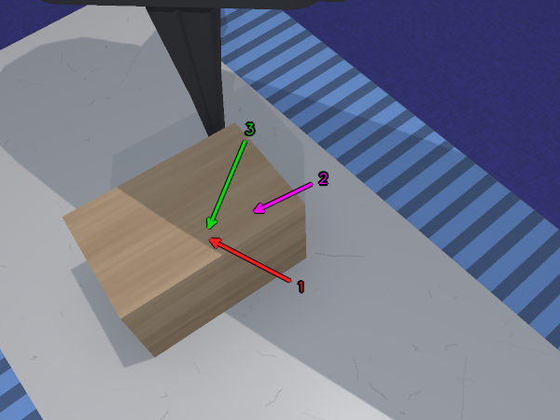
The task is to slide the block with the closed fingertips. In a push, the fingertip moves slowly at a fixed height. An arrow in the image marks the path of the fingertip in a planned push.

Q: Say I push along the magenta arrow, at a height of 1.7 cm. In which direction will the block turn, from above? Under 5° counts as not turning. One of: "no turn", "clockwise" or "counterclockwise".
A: no turn
